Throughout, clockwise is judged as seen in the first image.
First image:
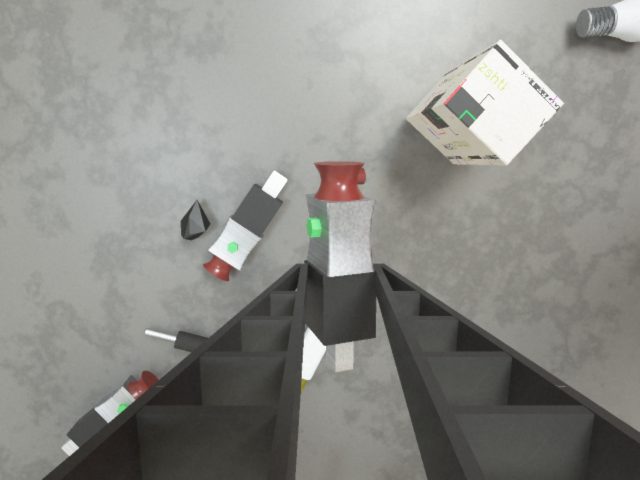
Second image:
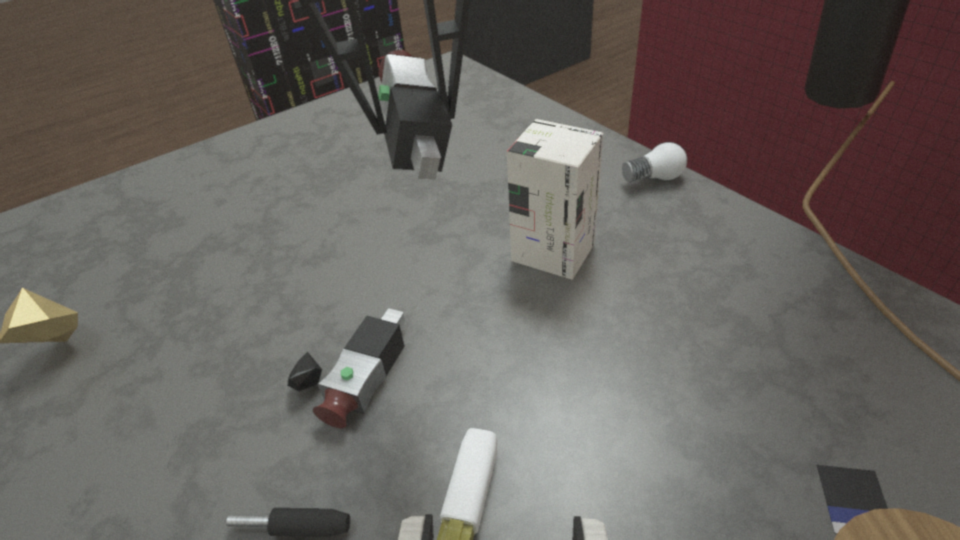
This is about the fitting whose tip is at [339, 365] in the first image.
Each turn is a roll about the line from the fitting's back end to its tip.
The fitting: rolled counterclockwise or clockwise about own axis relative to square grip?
Counterclockwise
